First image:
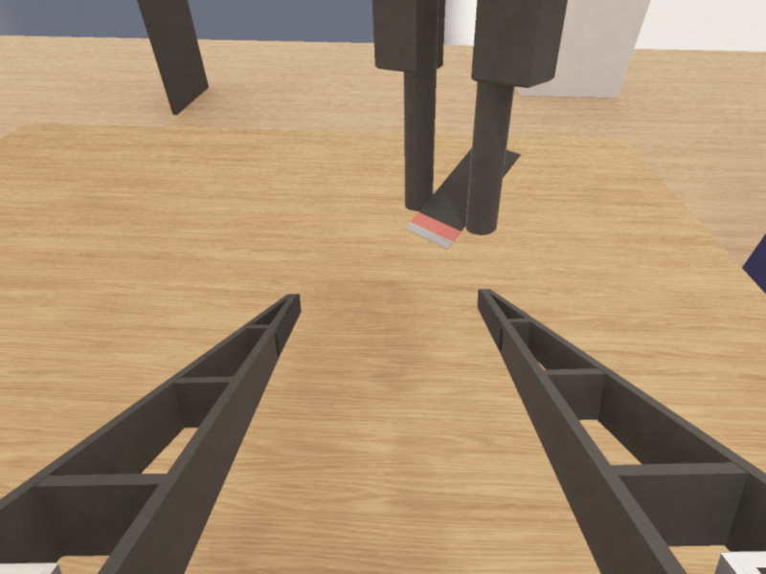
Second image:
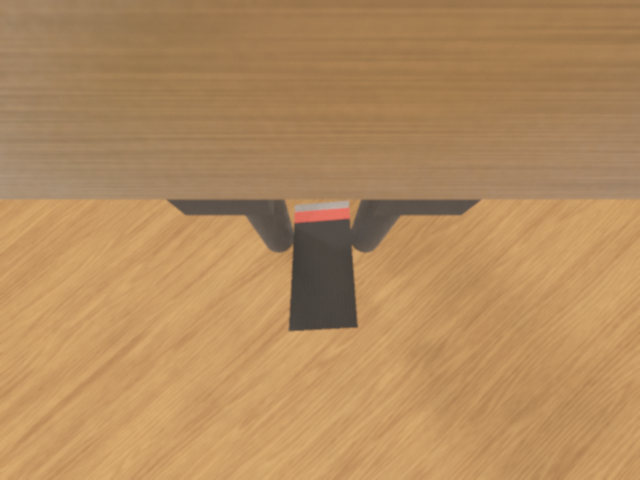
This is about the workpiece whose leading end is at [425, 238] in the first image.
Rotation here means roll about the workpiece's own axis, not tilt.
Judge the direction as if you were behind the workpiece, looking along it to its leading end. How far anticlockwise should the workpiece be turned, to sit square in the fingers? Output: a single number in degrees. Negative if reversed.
-7
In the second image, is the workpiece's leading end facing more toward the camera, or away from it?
Away
